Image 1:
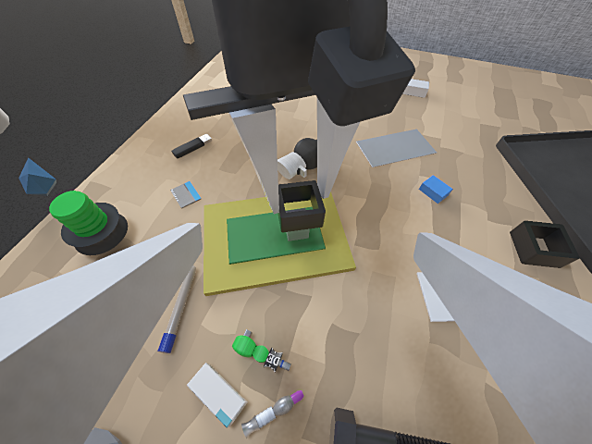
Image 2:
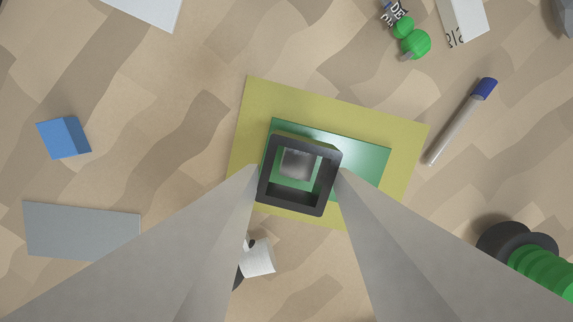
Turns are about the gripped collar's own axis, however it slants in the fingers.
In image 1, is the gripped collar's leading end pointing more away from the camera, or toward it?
Away
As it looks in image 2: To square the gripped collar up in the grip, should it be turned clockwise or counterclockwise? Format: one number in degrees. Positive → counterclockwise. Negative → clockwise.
13
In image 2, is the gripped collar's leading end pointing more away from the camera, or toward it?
Away
